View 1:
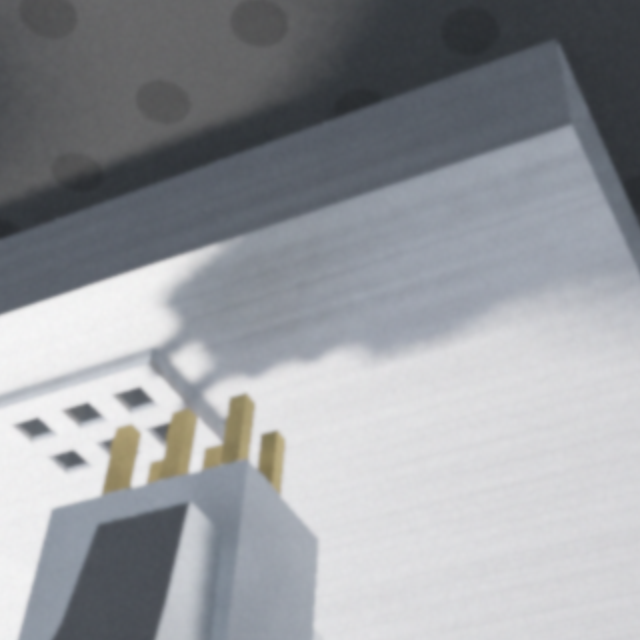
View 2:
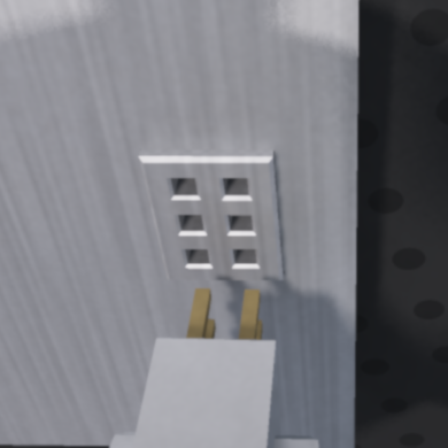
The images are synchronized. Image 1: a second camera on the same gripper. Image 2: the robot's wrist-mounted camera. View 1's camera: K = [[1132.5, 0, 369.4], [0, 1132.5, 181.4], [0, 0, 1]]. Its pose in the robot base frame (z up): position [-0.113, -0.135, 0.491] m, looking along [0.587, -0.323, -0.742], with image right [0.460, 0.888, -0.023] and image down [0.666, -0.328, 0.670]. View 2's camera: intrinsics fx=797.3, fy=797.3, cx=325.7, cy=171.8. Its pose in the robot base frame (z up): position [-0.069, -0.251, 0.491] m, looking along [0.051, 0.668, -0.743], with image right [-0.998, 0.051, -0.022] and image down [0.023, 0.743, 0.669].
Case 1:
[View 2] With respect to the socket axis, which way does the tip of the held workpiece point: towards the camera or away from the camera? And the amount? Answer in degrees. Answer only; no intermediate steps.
0 degrees
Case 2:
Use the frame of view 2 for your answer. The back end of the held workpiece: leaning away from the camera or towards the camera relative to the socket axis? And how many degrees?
0 degrees
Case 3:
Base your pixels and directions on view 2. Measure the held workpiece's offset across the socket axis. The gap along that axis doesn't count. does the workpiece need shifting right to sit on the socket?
no
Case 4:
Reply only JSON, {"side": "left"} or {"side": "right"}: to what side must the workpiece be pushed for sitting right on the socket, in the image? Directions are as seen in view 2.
{"side": "left"}
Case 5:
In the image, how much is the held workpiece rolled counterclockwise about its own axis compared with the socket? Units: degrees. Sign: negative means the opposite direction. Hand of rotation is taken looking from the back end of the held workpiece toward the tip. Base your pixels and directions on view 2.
-1
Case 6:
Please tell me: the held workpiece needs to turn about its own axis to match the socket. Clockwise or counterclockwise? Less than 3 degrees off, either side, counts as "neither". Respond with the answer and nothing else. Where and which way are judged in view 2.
neither
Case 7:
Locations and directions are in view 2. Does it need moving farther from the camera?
No.
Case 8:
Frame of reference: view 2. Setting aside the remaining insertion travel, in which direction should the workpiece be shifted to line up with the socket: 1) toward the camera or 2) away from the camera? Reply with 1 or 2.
1
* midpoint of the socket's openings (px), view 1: (101, 431)
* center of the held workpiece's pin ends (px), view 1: (201, 433)
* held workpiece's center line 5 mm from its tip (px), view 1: (192, 488)
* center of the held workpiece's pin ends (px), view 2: (231, 323)
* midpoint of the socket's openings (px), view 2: (215, 225)
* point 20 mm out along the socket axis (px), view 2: (185, 397)
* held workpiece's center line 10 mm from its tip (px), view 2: (220, 406)
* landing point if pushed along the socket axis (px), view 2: (235, 294)
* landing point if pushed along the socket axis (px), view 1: (207, 392)
